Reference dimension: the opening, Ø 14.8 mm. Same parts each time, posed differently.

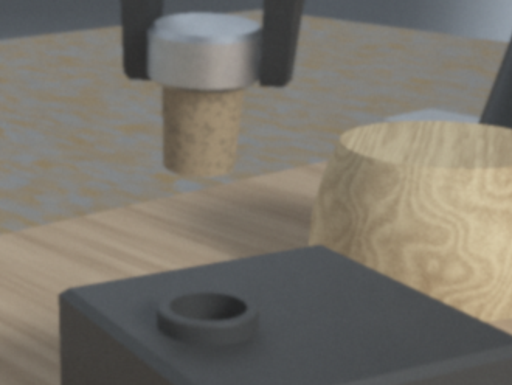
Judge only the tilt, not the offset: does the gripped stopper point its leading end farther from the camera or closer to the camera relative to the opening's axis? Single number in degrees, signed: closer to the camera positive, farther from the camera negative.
-5
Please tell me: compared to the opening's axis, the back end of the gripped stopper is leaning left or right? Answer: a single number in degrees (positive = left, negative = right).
-1
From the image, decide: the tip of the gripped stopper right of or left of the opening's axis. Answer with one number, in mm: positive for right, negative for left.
-3
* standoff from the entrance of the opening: 26 mm

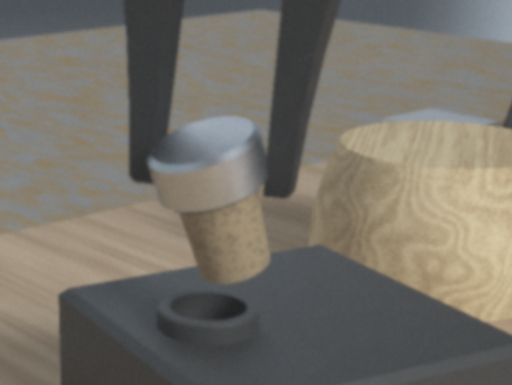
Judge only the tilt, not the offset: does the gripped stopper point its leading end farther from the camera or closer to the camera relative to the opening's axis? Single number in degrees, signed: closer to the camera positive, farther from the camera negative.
-10
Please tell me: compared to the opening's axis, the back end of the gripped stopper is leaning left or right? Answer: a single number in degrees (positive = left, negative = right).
15
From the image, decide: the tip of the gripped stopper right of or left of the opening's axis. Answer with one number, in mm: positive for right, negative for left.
5
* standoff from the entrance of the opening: 9 mm

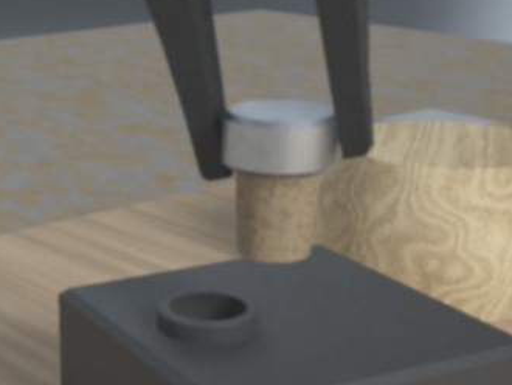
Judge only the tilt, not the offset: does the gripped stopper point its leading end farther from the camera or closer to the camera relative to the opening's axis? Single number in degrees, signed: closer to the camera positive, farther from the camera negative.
0
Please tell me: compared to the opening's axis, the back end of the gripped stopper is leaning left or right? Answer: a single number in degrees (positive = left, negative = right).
0
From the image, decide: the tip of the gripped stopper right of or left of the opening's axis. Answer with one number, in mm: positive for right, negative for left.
11
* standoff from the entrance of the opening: 13 mm

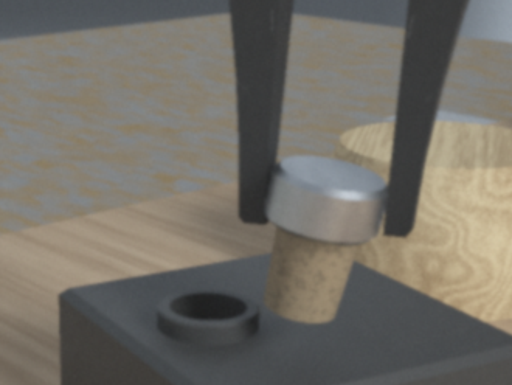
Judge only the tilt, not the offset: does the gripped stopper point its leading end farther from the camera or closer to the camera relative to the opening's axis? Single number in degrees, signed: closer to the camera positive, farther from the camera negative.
-2
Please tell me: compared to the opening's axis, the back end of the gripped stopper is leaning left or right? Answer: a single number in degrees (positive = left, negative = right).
-9
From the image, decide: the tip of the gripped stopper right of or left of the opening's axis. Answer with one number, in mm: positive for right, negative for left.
17
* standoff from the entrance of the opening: 4 mm

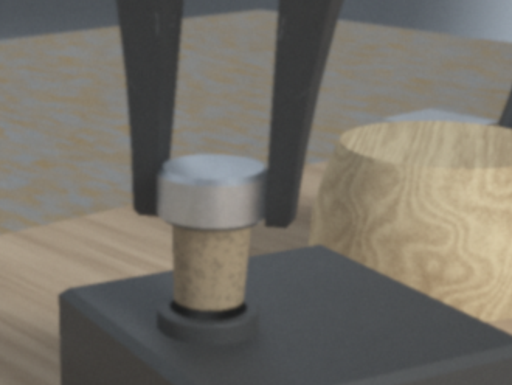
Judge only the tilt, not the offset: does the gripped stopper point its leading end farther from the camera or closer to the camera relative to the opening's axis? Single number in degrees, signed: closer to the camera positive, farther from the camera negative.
0
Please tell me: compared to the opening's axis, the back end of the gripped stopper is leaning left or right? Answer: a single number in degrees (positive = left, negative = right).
0
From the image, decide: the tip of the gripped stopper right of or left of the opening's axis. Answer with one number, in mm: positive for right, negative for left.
0
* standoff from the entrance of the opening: 2 mm

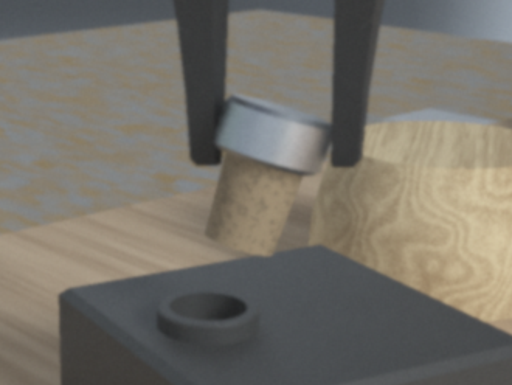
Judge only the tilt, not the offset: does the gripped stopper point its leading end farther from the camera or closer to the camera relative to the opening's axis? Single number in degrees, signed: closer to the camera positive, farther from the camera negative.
7
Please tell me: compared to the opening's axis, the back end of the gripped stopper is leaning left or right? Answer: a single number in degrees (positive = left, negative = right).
-15
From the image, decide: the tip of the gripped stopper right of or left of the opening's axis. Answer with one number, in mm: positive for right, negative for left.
5
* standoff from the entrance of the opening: 13 mm

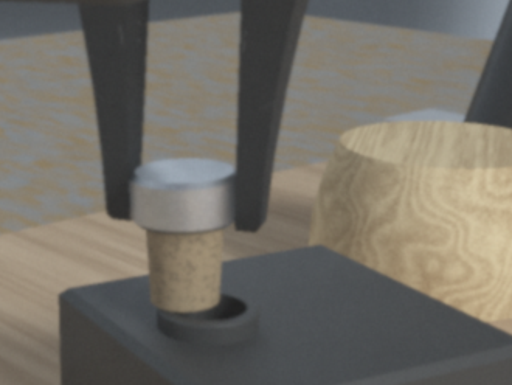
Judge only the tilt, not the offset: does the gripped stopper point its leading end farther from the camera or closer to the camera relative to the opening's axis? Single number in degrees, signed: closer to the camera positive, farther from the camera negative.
0
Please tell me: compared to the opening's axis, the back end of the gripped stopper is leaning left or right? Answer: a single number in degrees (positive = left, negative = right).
2
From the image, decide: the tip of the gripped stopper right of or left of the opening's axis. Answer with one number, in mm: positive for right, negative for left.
-4
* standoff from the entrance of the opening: 0 mm

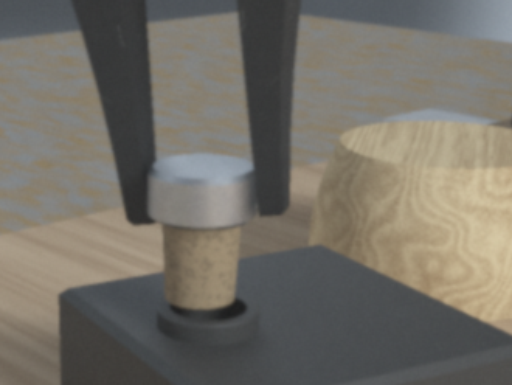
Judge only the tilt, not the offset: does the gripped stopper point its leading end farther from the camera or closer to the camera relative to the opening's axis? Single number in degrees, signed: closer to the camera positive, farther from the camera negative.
0
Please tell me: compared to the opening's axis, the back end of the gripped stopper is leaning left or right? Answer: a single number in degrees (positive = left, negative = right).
0
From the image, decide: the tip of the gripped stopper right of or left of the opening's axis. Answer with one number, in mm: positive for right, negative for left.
-2
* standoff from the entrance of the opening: 2 mm
